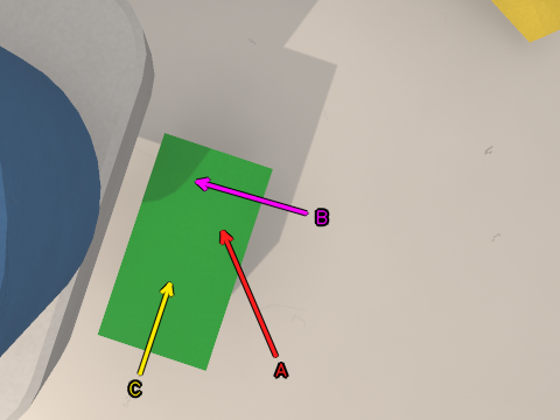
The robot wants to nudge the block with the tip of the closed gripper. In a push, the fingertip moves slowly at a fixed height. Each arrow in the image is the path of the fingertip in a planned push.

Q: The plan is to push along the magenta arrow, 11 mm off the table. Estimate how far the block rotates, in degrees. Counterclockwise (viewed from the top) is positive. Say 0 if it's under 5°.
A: 31
